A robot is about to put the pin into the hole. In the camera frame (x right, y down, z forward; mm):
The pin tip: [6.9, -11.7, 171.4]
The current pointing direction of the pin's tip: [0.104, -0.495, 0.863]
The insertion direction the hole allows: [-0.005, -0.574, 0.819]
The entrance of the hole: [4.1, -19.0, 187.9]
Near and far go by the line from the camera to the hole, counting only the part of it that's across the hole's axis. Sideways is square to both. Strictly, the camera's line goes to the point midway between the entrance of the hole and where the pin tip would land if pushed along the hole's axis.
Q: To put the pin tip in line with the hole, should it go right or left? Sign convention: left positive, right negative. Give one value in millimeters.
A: 3.0
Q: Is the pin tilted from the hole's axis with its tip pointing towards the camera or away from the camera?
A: away
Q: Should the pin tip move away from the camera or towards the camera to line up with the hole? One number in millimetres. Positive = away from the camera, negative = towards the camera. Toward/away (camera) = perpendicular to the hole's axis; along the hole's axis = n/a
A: 3.3
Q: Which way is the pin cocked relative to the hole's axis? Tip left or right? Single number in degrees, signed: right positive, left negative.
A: 5.9
